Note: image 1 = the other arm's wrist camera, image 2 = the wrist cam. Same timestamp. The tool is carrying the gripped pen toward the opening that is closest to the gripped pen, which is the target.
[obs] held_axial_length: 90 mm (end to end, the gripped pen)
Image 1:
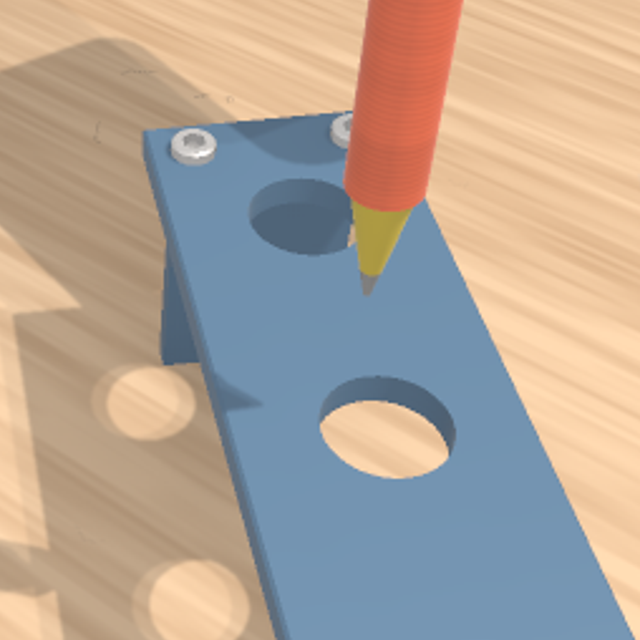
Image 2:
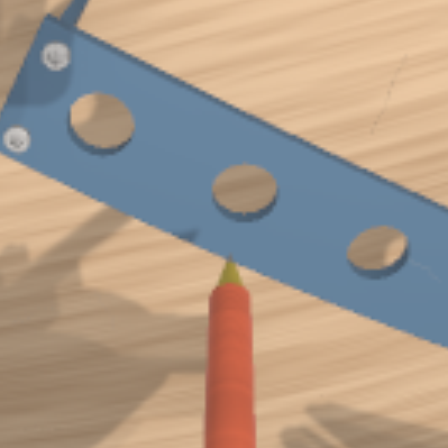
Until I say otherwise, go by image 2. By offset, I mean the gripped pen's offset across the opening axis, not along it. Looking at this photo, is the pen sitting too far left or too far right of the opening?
It's sitting too far left.
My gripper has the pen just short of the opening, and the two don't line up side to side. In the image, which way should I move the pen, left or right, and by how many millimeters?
Right, 3.1 mm
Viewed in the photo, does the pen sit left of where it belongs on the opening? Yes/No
Yes
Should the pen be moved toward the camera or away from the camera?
toward the camera
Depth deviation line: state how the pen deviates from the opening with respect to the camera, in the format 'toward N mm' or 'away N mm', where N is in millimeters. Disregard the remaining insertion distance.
away 3.3 mm
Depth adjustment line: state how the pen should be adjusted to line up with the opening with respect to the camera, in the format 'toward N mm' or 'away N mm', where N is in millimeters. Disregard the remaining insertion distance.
toward 3.3 mm
